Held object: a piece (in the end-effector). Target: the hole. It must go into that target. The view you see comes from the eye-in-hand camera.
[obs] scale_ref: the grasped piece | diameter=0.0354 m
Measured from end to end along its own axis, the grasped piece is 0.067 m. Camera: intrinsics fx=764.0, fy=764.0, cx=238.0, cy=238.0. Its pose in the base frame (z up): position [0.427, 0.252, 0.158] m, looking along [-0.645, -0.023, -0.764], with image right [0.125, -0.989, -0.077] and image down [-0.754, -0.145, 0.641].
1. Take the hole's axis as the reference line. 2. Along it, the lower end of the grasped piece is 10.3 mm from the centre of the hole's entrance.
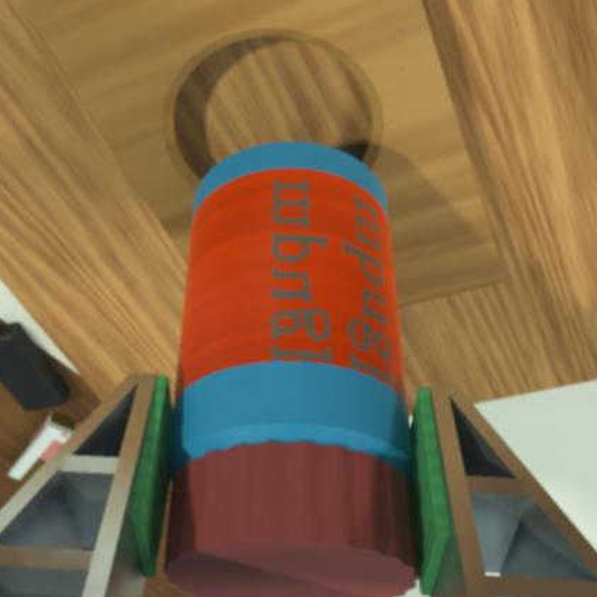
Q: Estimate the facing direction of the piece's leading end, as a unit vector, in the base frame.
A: [0.19, 0.06, -0.98]

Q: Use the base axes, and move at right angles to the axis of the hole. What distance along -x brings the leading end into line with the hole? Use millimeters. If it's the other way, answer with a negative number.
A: -8.2

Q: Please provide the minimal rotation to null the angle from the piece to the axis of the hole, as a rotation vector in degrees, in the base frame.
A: [-3, 11, 0]

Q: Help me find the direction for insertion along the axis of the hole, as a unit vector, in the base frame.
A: [0.00, 0.00, -1.00]

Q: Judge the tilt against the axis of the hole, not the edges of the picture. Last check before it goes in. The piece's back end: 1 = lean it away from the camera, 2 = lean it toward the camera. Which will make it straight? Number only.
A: 2

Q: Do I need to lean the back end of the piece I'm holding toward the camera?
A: Yes.

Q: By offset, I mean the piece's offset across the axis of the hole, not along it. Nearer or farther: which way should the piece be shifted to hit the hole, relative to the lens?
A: Nearer

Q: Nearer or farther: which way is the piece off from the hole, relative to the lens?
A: Farther

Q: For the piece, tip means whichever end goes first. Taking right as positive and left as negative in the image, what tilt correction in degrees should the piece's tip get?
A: 2°

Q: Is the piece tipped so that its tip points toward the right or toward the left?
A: Its tip points toward the left.
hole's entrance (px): (271, 132)
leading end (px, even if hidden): (289, 202)
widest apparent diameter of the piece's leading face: 167 px
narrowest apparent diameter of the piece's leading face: 111 px
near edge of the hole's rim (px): (276, 39)
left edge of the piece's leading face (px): (206, 199)
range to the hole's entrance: 14.7 cm
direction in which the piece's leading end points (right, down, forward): [0.04, -0.78, 0.62]
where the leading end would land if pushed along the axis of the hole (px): (290, 171)
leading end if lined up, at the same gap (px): (269, 162)
